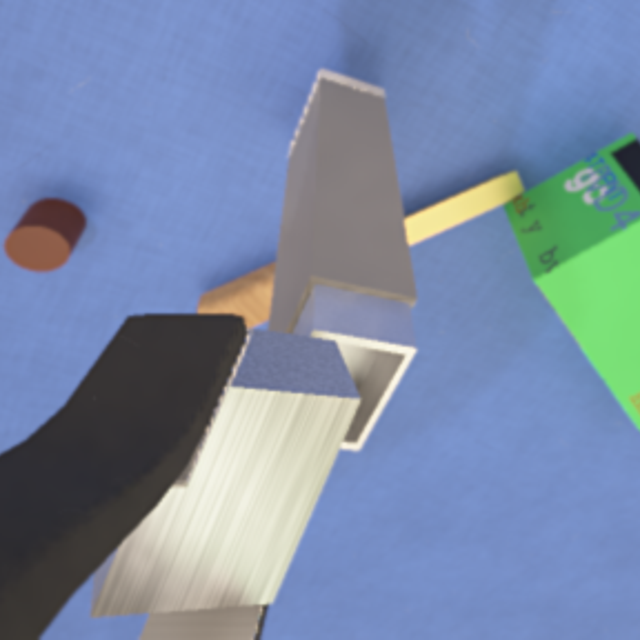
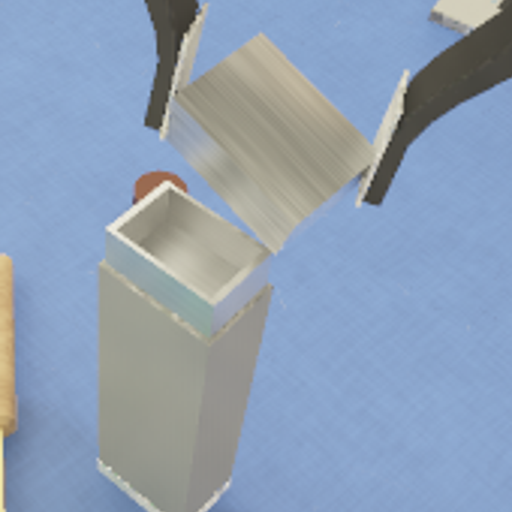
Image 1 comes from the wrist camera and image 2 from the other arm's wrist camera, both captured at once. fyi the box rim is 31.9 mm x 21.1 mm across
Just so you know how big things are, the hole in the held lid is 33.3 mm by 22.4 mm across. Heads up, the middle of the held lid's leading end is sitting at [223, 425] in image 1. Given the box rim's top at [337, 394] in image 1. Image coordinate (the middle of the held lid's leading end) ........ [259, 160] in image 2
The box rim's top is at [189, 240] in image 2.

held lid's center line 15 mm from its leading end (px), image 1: [232, 495]
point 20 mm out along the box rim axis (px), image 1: [338, 495]
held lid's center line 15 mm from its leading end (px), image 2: [276, 128]
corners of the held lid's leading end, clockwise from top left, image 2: [160, 134], [244, 72], [356, 187], [274, 255]
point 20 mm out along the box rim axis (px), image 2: [195, 178]
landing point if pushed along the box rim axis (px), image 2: [253, 193]
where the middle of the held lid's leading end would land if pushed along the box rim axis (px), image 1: [232, 372]
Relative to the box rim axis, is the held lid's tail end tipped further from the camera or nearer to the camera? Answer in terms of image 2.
nearer
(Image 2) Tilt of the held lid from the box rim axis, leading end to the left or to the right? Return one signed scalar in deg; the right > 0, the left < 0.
-9
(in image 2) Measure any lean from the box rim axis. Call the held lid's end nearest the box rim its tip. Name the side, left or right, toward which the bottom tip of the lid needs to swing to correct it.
right
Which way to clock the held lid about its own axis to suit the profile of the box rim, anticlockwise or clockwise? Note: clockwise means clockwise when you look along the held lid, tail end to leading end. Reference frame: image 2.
anticlockwise
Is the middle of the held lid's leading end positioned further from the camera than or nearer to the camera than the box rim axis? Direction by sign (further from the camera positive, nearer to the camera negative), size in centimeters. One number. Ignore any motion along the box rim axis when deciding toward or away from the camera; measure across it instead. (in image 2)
1.70
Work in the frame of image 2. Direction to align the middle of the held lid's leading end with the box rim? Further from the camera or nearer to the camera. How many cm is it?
nearer, 1.70 cm
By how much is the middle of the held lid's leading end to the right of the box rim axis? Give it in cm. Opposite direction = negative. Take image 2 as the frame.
1.31
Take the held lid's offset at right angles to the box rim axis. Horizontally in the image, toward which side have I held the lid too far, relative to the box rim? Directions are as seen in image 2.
The right.
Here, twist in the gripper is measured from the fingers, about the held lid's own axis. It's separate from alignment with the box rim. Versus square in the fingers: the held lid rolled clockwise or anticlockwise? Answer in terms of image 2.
clockwise
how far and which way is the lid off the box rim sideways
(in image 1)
20.3 mm left
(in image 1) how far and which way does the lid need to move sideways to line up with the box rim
20.3 mm right
